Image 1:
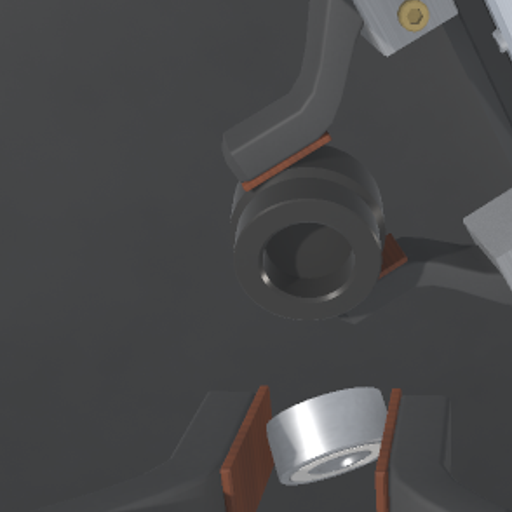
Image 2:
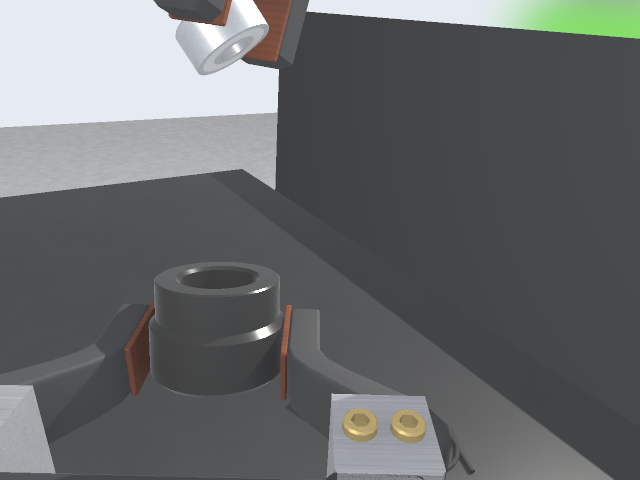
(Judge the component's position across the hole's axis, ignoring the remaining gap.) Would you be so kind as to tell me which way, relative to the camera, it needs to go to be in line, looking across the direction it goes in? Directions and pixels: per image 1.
Away from the camera
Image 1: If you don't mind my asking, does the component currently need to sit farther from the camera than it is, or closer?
farther
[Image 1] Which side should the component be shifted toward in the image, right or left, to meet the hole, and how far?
Left, 2.3 mm
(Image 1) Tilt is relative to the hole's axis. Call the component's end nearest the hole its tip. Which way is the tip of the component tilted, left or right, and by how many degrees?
Left, 15 degrees
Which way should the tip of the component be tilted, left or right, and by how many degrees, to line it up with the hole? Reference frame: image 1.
Right, 15 degrees
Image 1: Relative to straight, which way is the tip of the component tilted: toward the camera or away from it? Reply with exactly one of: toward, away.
toward
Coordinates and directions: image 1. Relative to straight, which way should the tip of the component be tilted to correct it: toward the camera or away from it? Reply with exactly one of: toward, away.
away
